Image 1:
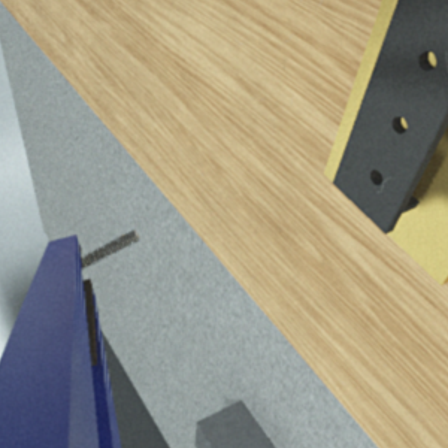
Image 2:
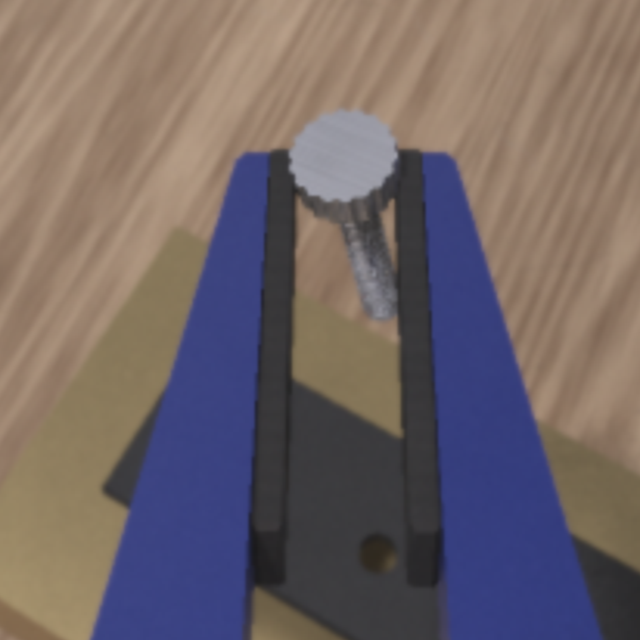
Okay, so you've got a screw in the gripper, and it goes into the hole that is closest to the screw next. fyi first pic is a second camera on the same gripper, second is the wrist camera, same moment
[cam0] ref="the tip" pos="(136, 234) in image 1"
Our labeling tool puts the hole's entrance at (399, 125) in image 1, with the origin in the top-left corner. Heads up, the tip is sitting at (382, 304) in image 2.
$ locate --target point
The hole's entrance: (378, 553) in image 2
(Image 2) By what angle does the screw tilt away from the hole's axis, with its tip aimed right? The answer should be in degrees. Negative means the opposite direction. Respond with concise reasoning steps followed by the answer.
Tip at (382, 304)
20 mm back along its center line: (353, 195)
If it were straight, that would be at (386, 216)
The difference has a component of 32.3 px left
At about 11.21 px/mm, that's 32.3 / 11.21 = 2.9 mm
Its rear end leans asin(2.9 / 20) = 8° that way, so its tip points right
Answer: 8
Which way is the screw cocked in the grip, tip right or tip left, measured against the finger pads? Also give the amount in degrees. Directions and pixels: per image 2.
8° right
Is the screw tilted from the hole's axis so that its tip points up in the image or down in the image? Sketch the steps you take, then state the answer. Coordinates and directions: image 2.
Tip at (382, 304)
20 mm back along its center line: (353, 195)
If it were straight, that would be at (386, 216)
The difference has a component of 22.3 px up in the image
At about 10.27 px/mm, that's 22.3 / 10.27 = 2.2 mm
Its rear end leans asin(2.2 / 20) = 6° that way, so its tip points down in the image
Answer: down
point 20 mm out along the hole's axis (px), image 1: (344, 147)
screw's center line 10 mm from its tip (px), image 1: (104, 251)
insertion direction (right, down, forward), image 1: [0.91, -0.37, 0.20]
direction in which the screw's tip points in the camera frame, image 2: [0.16, 0.66, 0.73]
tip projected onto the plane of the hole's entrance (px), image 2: (371, 550)
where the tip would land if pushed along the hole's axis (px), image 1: (398, 127)
